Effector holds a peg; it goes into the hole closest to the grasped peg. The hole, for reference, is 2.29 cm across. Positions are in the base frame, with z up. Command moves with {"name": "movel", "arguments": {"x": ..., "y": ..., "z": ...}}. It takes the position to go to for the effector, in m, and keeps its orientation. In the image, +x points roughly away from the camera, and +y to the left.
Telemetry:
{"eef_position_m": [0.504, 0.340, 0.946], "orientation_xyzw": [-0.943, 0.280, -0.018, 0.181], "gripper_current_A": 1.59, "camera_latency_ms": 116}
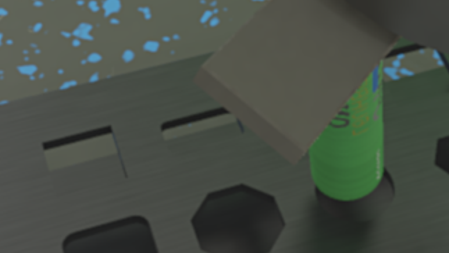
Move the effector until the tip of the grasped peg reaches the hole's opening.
{"name": "movel", "arguments": {"x": 0.505, "y": 0.337, "z": 0.935}}
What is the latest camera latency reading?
116 ms
